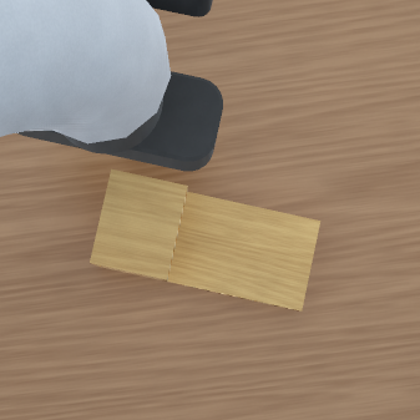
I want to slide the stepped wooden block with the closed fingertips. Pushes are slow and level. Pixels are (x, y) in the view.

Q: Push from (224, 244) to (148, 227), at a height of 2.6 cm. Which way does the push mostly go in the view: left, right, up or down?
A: left

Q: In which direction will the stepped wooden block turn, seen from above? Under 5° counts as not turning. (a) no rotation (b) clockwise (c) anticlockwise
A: a
